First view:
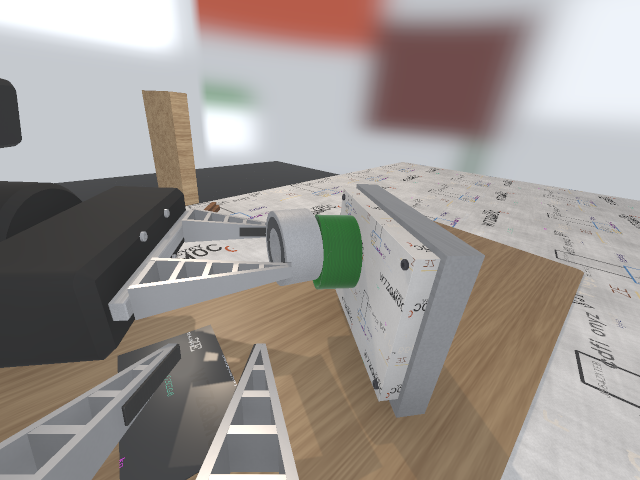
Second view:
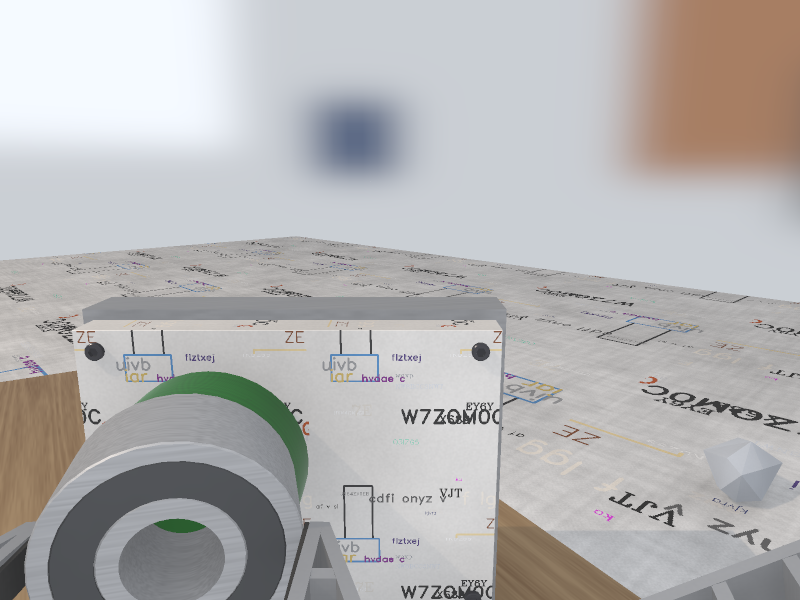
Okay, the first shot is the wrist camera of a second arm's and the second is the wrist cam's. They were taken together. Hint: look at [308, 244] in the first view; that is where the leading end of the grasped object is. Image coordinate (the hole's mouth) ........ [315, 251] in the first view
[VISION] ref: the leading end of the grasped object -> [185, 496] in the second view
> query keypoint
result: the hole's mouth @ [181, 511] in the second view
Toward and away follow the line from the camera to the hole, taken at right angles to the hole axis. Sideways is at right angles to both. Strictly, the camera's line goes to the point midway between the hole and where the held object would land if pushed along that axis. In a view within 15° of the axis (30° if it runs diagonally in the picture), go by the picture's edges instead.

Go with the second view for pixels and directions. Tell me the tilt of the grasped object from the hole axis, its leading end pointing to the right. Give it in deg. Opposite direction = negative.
-12

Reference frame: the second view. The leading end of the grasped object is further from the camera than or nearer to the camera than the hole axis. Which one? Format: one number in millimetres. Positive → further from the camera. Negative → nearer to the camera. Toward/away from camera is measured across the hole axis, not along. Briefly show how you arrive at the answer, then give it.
The second view: leading end at [185, 496], hole at [181, 511]
The first view: leading end at [308, 244], hole at [315, 251]
Let g be the gap along the axis, d the offset away from the second view's camera, and s the offset to the right in the second view
s ≈ -1.1 mm
In the second view it looks -3.0 mm out along the axis: 0.61 g + 0.79 d + 0.01 s = -3.0
In the first view it looks 4.9 mm out along the axis: 0.98 g + 0.16 d - 0.08 s = 4.9
Solving: g = 6.3 mm, d = -8.7 mm
Answer: -8.7
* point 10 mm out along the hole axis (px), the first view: [301, 252]
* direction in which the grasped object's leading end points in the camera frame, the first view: [0.91, -0.12, 0.40]
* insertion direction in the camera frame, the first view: [0.98, 0.00, 0.19]
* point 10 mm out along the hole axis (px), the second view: [163, 539]
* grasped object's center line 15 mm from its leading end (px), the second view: [177, 539]
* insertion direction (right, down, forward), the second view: [0.00, -0.21, 0.98]
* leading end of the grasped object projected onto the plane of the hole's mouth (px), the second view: [196, 480]
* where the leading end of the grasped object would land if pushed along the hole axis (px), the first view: [317, 244]

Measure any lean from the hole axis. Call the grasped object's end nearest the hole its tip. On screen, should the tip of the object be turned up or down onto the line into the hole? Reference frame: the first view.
down

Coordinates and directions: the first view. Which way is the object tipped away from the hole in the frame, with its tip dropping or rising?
rising
